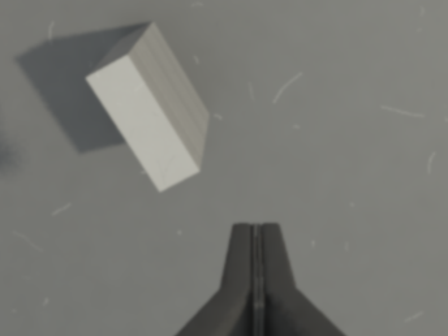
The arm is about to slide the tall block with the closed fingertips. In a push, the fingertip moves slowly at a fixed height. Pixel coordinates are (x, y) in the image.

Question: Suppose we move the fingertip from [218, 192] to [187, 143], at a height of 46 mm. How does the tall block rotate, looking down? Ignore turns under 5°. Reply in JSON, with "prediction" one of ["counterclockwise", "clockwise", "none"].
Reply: {"prediction": "none"}
